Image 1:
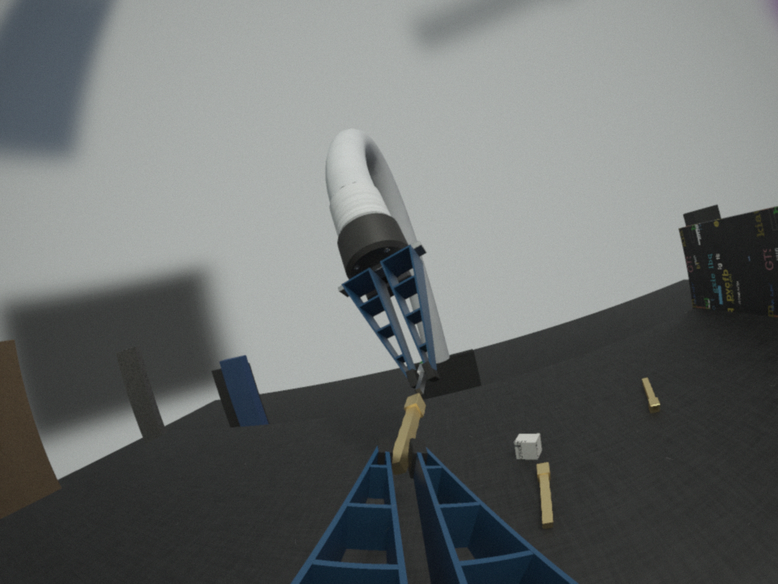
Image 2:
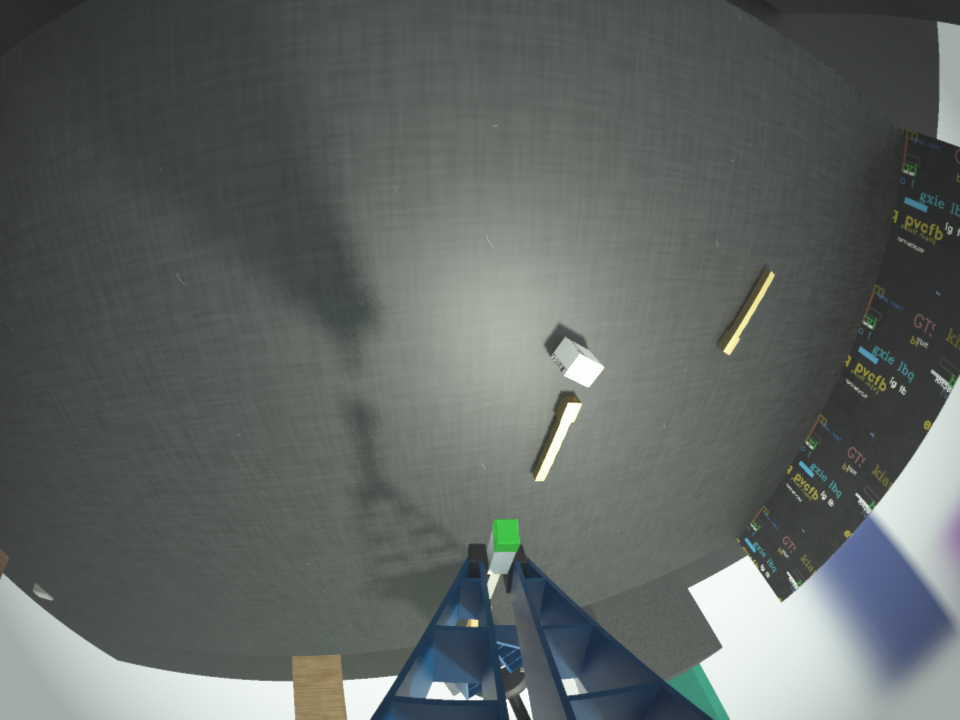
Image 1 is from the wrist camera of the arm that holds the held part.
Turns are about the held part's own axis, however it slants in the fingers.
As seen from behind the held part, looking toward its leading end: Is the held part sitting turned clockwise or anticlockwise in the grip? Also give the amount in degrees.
32.3° anticlockwise
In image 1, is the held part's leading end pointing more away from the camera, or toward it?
away
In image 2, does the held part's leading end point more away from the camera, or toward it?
toward
